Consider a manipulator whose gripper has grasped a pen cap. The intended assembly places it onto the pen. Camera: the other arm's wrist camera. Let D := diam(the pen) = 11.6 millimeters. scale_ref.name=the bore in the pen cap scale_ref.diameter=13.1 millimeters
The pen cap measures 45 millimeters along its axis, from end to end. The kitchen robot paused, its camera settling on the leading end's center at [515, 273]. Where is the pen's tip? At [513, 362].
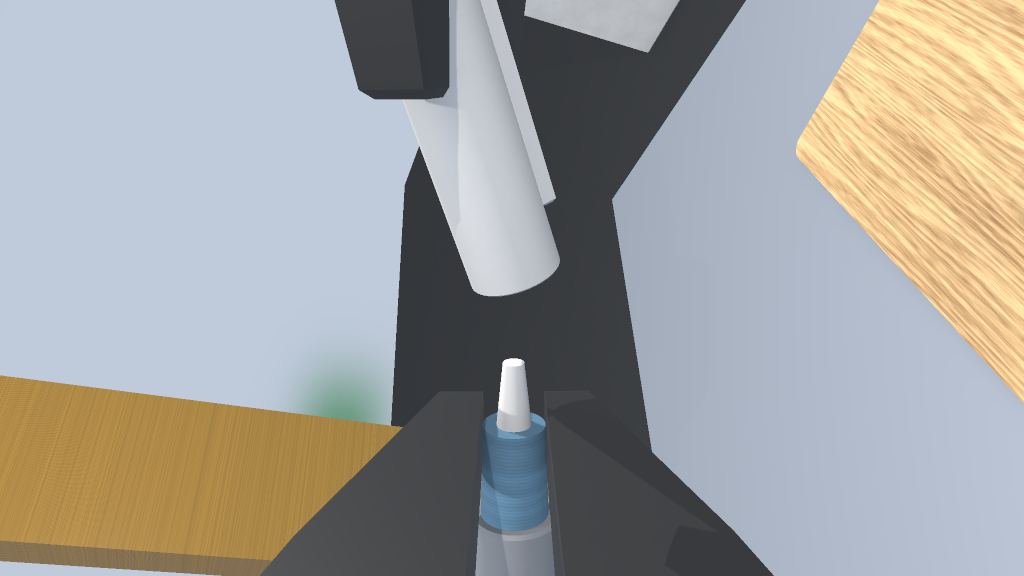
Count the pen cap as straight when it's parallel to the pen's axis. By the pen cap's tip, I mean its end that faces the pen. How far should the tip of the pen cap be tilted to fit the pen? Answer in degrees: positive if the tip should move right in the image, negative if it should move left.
-17°
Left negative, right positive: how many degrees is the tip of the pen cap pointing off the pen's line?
17°
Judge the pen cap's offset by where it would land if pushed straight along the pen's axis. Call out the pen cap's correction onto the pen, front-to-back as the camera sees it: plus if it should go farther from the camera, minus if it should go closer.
-6.3 mm
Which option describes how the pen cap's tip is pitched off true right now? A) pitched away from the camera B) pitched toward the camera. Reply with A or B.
A
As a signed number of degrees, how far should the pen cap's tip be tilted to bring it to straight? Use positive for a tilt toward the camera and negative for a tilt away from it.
+10°
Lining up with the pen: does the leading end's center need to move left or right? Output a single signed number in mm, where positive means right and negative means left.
-0.5
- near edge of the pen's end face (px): [513, 366]
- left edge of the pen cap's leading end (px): [472, 285]
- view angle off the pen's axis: 68°
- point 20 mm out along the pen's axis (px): [512, 241]
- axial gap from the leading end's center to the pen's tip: 13.1 mm
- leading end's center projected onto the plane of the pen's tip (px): [516, 348]
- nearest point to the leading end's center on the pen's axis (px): [513, 284]
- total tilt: 19°
